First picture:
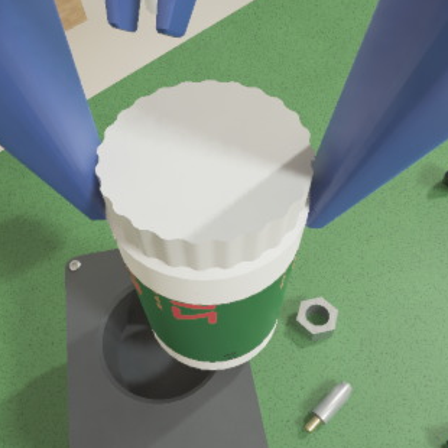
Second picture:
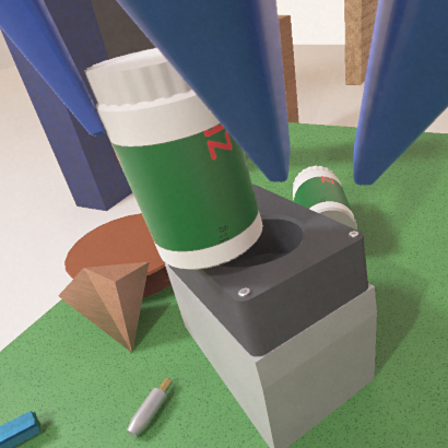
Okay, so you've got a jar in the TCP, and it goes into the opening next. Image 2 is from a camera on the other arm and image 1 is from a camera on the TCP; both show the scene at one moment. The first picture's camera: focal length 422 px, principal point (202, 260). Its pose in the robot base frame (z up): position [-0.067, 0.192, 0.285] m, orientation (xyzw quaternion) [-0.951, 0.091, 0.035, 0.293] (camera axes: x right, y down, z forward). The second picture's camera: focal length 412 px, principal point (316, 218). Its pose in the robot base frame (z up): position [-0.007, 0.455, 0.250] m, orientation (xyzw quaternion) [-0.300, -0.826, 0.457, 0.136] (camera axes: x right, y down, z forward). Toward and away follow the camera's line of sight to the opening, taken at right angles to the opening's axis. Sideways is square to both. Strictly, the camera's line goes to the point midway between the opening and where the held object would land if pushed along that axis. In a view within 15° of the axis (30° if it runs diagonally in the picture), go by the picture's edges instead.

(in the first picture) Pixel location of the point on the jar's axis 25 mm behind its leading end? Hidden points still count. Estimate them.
(211, 281)
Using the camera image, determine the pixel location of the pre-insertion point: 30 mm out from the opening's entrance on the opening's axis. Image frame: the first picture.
(147, 313)
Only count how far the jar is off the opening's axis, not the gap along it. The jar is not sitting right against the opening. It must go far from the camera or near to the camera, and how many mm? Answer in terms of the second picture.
Far from the camera, by 12.3 mm.
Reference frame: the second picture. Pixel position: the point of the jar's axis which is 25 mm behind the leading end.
(199, 198)
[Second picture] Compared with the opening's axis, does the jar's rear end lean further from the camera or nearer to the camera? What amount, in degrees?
4 degrees nearer
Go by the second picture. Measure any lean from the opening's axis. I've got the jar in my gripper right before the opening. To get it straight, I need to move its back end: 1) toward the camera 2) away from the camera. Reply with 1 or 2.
2
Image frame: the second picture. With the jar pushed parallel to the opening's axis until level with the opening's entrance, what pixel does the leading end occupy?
(218, 258)
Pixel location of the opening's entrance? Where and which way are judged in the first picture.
(161, 334)
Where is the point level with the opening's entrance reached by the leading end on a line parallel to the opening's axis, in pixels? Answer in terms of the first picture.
(215, 316)
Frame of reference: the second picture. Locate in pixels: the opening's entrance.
(255, 238)
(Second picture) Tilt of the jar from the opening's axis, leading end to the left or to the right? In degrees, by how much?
2 degrees right
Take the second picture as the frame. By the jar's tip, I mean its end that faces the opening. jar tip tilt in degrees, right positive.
2
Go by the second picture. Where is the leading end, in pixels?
(212, 238)
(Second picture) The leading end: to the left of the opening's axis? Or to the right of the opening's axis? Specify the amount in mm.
22.6 mm left
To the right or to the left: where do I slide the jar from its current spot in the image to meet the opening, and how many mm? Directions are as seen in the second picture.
To the right, 22.6 mm
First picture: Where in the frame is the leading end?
(213, 307)
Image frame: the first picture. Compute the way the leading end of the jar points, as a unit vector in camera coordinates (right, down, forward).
[0.05, 0.50, 0.87]
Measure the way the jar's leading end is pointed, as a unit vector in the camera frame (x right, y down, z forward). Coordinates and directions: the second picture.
[0.15, 0.84, 0.52]
